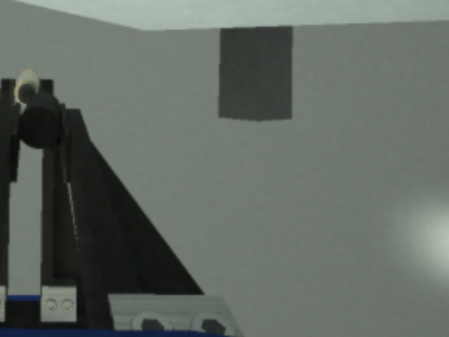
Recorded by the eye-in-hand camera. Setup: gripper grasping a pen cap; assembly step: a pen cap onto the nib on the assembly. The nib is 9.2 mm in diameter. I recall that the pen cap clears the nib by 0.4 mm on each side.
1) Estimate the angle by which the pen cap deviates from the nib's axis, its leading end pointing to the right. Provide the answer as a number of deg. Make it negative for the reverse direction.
3
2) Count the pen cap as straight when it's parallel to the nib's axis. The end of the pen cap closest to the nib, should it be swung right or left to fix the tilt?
It should be swung left.
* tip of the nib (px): (25, 98)
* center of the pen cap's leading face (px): (43, 108)
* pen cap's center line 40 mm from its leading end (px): (39, 126)
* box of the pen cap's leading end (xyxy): [27, 91, 60, 124]
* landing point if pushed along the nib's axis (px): (43, 102)
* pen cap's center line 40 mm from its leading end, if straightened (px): (45, 126)
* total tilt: 3 degrees
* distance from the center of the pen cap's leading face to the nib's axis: 8.1 mm
